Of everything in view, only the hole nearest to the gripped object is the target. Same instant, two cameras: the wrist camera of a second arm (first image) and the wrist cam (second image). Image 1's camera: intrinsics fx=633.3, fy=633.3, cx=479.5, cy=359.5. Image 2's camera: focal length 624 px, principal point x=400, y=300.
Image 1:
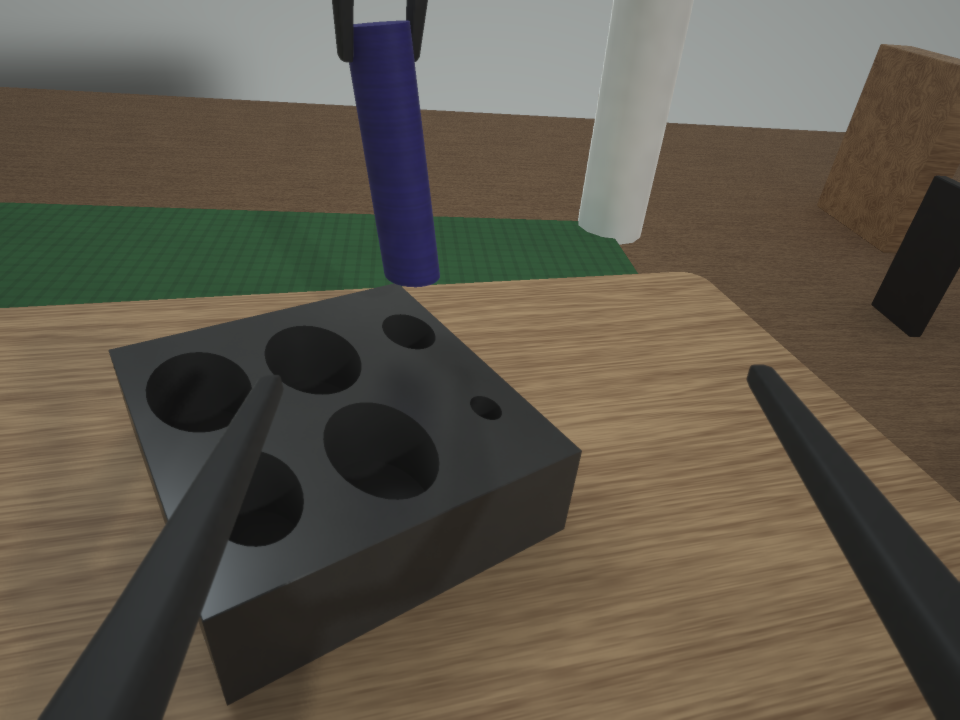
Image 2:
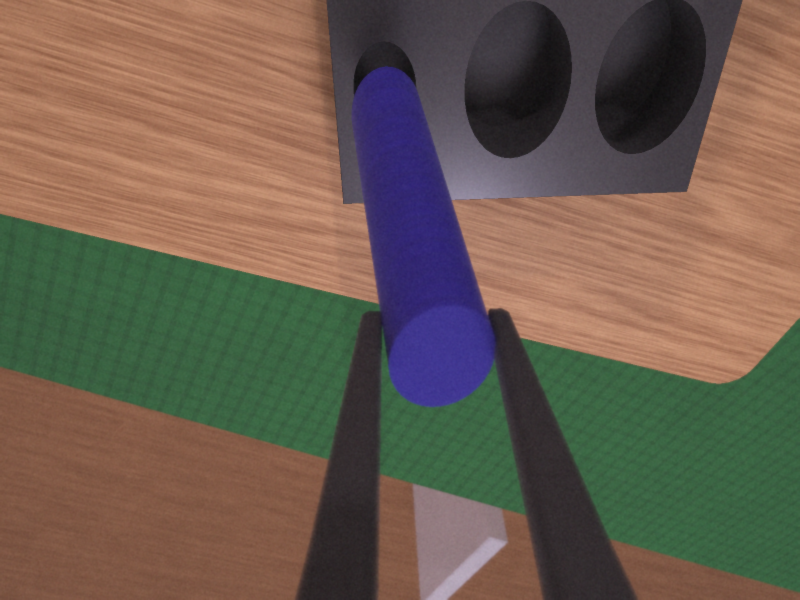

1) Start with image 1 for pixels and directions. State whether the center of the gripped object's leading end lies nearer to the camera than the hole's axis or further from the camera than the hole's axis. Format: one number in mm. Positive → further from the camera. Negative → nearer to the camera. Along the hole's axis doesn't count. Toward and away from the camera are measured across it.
-2
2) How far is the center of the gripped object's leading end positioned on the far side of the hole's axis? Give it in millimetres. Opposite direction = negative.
-2
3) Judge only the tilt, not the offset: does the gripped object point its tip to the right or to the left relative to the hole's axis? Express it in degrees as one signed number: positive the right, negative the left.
8
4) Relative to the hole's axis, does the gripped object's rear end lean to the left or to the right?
Left
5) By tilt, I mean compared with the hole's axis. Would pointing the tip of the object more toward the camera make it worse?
Yes
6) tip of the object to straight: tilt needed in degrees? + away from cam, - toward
+5°
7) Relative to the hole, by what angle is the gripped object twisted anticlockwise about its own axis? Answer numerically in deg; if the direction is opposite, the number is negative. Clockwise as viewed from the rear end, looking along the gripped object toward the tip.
0
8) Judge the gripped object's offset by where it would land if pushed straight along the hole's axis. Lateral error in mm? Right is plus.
1 mm
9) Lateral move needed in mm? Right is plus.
-1 mm
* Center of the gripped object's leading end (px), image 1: x=411, y=274
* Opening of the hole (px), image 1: x=408, y=331
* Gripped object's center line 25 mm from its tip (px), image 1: x=404, y=219
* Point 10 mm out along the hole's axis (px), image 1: x=408, y=312
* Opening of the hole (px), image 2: x=384, y=89
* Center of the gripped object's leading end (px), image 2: x=386, y=116
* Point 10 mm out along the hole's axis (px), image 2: x=385, y=99
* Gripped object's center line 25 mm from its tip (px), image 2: x=396, y=160
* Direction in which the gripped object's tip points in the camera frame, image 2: [-0.13, -0.71, 0.69]
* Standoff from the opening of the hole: 31 mm
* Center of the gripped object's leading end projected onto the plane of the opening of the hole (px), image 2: x=384, y=83
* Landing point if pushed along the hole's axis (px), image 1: x=410, y=333
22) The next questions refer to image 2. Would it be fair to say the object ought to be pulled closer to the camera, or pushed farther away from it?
pushed
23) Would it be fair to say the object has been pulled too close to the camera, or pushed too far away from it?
pulled
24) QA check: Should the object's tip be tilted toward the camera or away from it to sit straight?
The tip should be tilted 8° away from the camera.
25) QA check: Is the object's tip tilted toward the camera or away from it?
The tip is tilted 8° toward the camera.
